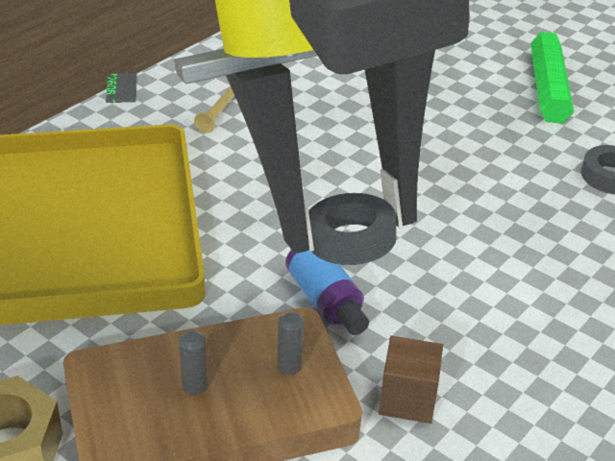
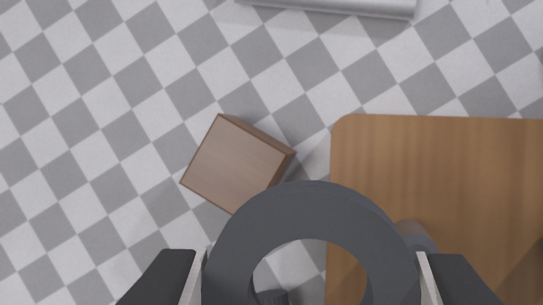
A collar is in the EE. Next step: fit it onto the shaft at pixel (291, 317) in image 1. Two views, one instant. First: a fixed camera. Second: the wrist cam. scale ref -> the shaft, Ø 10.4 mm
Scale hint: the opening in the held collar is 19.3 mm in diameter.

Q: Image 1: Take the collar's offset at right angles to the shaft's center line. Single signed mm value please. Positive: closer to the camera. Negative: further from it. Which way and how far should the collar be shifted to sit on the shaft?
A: 4.3
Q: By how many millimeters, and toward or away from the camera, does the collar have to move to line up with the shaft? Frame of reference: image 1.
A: 4.3 mm toward the camera.
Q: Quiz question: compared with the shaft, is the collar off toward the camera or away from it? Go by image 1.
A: Away from it
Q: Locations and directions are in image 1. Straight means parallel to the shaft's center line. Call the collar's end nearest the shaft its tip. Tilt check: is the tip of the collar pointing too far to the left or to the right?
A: right
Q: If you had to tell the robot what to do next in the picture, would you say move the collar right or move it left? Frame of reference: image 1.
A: I'd say move it left.
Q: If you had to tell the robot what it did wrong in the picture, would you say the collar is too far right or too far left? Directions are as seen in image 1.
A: I'd say it's too far right.
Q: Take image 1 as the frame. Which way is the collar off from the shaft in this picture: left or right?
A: right
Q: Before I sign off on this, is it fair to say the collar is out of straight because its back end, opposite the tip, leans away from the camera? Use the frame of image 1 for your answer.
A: Yes
